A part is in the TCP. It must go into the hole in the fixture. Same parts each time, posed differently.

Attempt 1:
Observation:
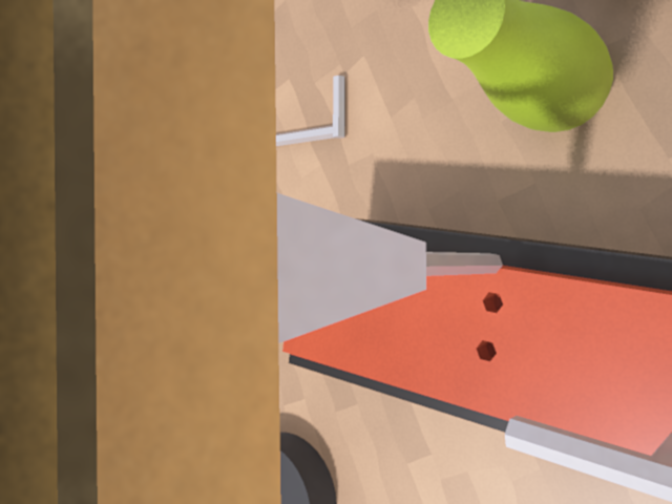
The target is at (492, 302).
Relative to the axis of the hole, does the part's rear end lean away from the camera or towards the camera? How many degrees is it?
0°

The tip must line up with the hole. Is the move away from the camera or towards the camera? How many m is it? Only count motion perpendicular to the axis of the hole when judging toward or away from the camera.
0.0013 m away

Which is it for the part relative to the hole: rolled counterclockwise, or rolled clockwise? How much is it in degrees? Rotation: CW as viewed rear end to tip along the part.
3° clockwise

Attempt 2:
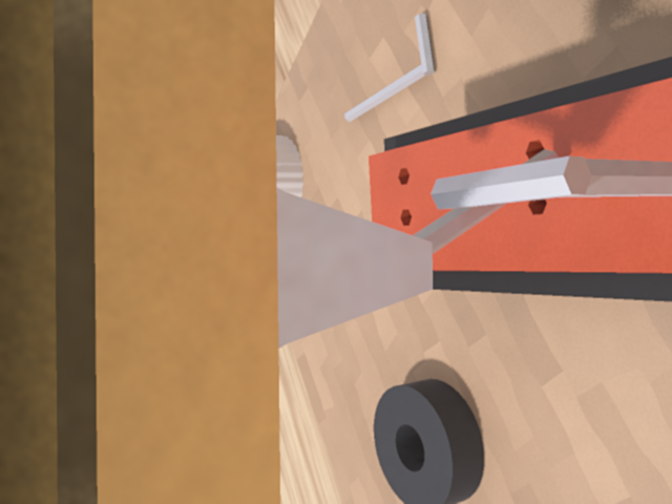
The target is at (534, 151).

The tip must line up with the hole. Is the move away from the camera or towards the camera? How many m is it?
0.0072 m away

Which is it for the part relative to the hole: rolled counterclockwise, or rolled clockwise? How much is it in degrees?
22° clockwise

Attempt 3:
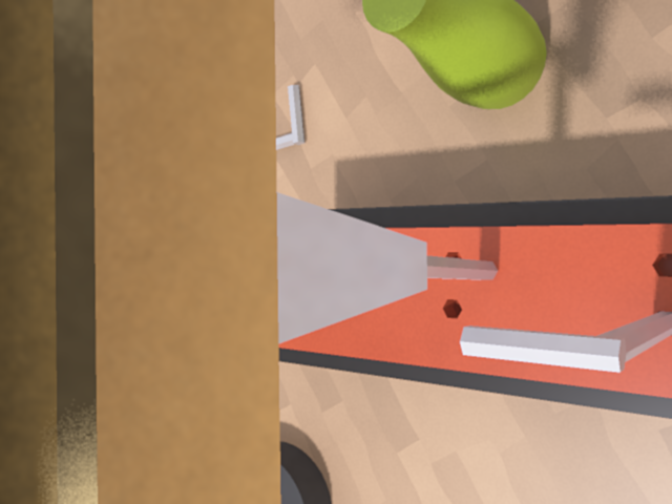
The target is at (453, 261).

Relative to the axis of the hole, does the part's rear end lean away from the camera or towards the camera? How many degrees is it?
0°

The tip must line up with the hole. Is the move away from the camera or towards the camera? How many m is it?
0.0087 m away

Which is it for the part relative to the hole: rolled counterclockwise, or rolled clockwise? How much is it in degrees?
2° counterclockwise

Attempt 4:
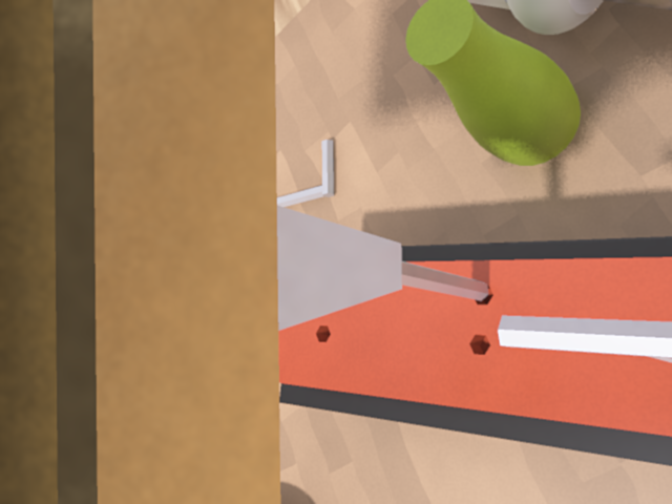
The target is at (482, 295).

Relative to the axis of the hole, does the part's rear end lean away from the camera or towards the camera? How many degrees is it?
1° away

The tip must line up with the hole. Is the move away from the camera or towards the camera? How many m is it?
0.0008 m towards

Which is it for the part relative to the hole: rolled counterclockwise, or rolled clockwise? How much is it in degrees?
18° clockwise

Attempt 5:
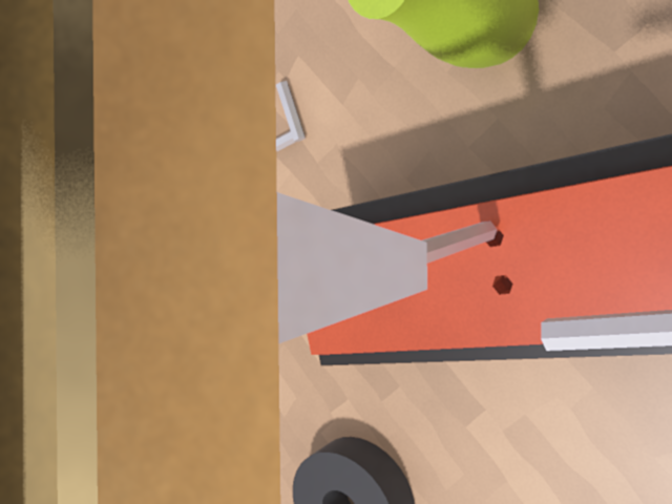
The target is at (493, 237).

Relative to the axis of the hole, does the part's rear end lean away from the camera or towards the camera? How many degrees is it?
0°

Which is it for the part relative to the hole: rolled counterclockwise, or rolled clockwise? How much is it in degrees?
1° clockwise
